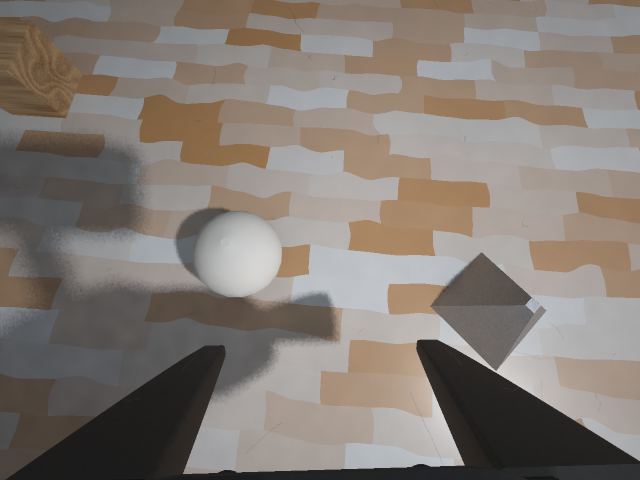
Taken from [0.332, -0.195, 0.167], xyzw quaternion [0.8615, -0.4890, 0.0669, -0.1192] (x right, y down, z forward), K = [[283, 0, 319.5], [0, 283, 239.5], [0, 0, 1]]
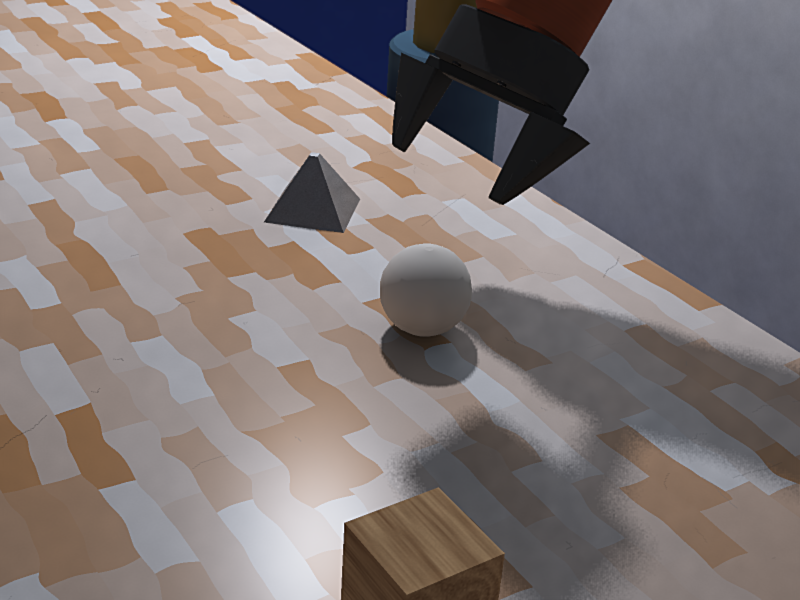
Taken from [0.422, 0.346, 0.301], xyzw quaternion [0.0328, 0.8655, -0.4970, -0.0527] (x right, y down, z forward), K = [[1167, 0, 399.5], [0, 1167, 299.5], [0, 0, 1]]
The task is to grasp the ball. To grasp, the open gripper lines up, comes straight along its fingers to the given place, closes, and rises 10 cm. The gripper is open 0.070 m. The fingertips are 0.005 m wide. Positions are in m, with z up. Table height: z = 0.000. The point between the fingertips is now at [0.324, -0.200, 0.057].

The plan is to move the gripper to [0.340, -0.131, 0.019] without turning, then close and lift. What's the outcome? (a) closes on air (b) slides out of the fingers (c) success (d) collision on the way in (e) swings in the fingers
c

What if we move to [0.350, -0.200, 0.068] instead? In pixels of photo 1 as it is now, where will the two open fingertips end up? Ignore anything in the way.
[259, 284] and [458, 279]

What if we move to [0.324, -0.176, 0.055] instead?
[175, 314] and [357, 310]

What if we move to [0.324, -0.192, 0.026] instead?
[233, 334] and [379, 330]

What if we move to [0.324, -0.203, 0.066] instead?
[222, 357] and [432, 351]

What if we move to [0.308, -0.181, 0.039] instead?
[179, 355] and [345, 351]

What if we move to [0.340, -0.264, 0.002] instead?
[372, 377] and [502, 374]

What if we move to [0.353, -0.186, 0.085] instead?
[213, 244] and [446, 238]
